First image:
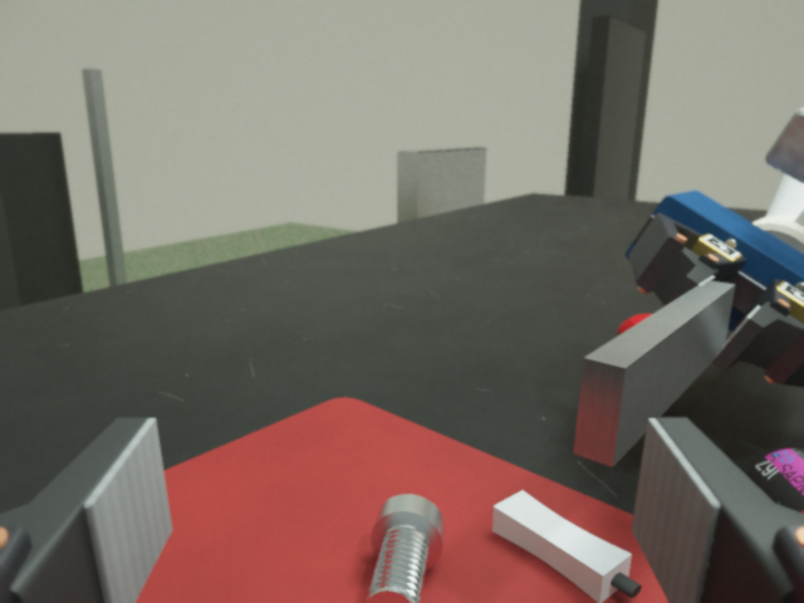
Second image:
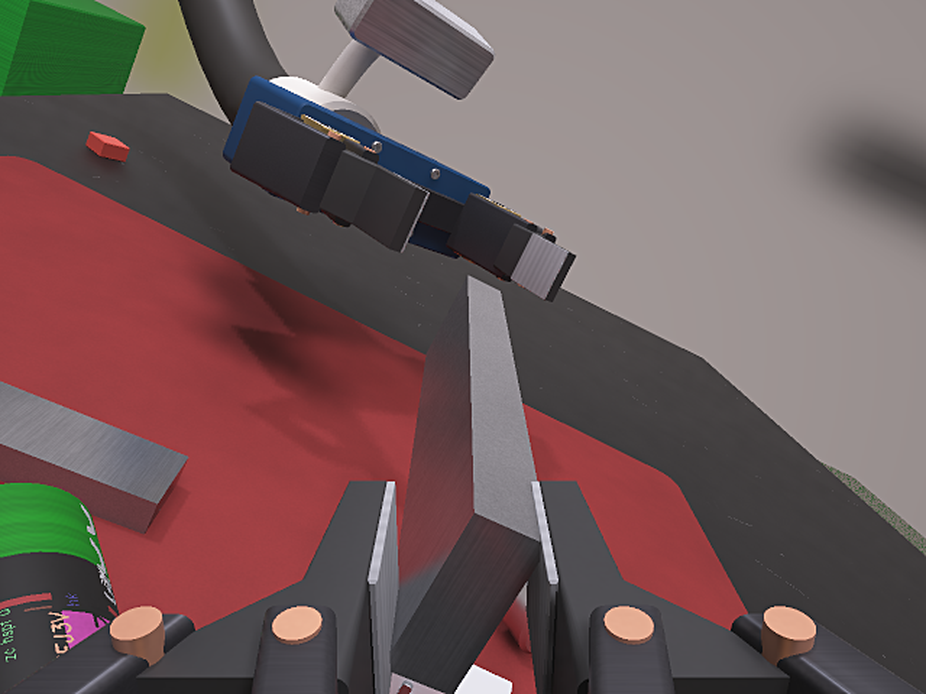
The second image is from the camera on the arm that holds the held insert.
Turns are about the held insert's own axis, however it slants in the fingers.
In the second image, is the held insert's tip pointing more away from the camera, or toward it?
Away
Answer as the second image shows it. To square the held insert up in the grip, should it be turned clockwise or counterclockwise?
Counterclockwise
